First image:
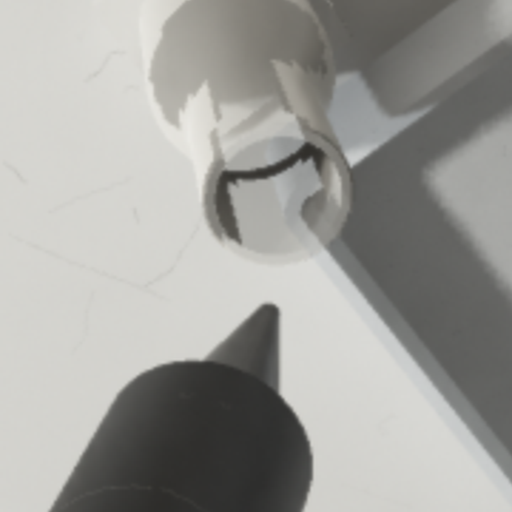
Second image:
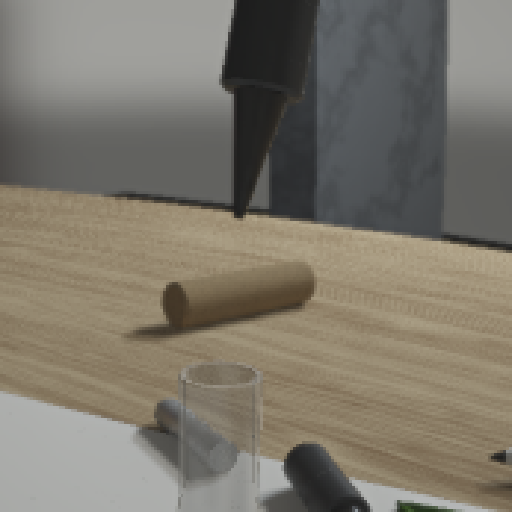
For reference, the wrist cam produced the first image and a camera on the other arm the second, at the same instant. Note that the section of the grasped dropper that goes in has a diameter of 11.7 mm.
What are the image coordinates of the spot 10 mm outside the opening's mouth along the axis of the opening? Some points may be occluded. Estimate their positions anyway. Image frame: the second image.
(220, 329)
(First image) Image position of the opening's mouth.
(278, 196)
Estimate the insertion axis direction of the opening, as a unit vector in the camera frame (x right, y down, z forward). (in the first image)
[0.00, -0.43, 0.90]
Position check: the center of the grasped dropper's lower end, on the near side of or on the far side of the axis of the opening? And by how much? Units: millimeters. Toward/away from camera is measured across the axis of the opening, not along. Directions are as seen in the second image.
Far side, 3 mm
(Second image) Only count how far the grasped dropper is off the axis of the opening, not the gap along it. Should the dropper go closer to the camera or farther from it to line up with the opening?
Closer
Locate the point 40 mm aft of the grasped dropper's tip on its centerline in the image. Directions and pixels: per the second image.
(271, 34)
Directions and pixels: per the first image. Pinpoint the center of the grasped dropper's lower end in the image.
(269, 313)
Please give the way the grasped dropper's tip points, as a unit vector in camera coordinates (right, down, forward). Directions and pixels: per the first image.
[0.29, -0.43, 0.85]
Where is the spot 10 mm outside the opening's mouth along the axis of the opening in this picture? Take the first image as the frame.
(288, 228)
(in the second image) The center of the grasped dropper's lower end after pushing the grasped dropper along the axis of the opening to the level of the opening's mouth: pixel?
(236, 369)
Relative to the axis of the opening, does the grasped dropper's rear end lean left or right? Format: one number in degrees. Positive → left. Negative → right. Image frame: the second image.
-11
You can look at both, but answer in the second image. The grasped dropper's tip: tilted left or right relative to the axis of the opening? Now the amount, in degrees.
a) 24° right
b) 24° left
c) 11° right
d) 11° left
d
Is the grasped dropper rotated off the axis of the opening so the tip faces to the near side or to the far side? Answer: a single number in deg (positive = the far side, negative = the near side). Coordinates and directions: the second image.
-13
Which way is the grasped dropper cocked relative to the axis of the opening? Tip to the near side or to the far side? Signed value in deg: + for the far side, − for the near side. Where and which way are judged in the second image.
-13
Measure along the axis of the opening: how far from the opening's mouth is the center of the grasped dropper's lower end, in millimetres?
33 mm
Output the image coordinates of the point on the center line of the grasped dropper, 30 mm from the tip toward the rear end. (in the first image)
(199, 471)
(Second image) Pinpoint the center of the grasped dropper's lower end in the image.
(237, 218)
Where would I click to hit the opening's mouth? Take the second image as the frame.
(220, 373)
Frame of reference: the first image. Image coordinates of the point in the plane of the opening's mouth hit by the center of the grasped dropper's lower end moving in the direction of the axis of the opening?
(238, 194)
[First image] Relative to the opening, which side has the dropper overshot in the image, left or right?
Left
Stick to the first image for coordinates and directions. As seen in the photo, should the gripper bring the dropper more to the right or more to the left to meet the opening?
It should bring it more to the right.
